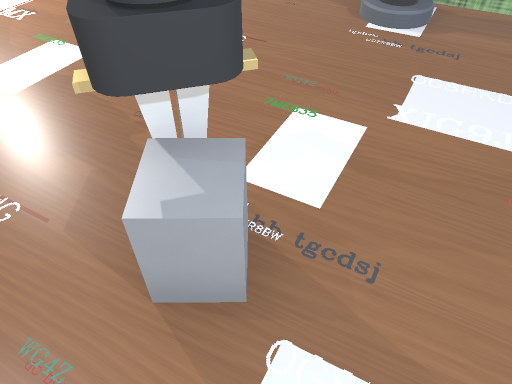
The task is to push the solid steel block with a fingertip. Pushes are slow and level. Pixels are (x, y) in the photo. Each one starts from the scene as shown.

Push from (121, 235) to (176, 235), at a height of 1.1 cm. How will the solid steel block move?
It slides, and turns clockwise by about 10° (seen from above).

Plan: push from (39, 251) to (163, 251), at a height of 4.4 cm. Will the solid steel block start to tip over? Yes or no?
No

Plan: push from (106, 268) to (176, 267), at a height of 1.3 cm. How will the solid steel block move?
It slides, and turns counterclockwise by about 25° (seen from above).
